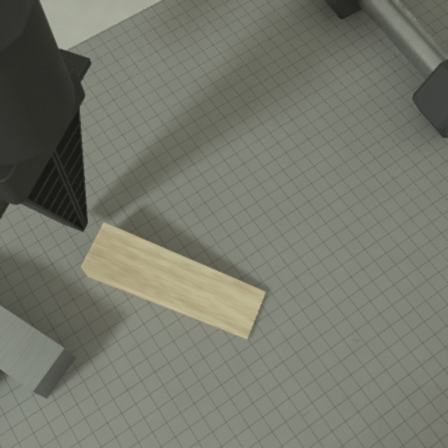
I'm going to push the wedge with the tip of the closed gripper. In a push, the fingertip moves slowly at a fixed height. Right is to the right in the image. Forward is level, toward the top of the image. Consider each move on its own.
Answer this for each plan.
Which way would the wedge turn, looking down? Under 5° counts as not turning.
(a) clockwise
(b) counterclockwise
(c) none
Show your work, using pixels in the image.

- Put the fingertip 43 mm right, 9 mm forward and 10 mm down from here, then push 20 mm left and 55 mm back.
Center of mass: (154, 273)
Path: (140, 217) to (107, 291)
Looking along the push, its line passes 27 mm right of the center of mass.
Pushing on the right turns it counterclockwise.
Answer: b

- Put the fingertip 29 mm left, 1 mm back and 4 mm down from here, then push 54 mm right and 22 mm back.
Center of mass: (154, 273)
Path: (36, 227) to (110, 255)
The line of the push goes through the center of mass.
That leaves almost no lever to turn it.
Answer: c

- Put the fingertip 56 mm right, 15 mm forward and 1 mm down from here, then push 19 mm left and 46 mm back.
Center of mass: (154, 273)
Path: (157, 204) to (127, 266)
Looking along the push, its line passes 18 mm right of the center of mass.
Pushing on the right turns it counterclockwise.
Answer: b

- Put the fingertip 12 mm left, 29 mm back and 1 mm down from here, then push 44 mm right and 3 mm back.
Center of mass: (154, 273)
Path: (55, 264) to (119, 268)
The line of the push goes through the center of mass.
That leaves almost no lever to turn it.
Answer: c

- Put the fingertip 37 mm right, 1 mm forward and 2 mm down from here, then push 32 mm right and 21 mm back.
Center of mass: (154, 273)
Path: (129, 223) to (174, 250)
Looking along the push, its line passes 20 mm left of the center of mass.
The fingertip meets that side 79° from head-on, so it slides along it, and the force ends up near the center of mass.
Answer: c

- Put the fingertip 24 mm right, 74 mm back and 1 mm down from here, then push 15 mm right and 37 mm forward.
Center of mass: (154, 273)
Path: (102, 327) to (128, 273)
Looking along the push, its line passes 15 mm left of the center of mass.
Pushing on the left turns it clockwise.
Answer: a
